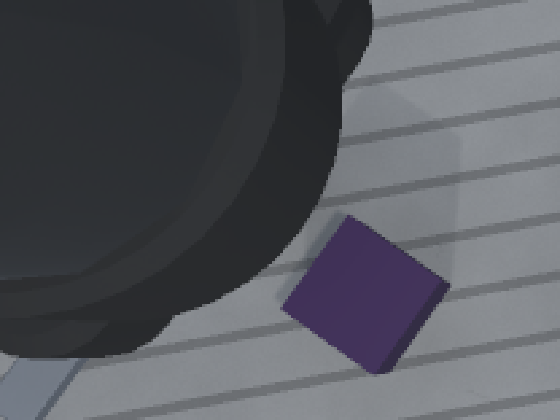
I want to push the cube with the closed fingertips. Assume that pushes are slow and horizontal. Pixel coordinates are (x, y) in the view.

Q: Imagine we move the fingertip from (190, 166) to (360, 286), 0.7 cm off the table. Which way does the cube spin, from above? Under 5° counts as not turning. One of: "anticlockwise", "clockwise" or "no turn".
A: no turn
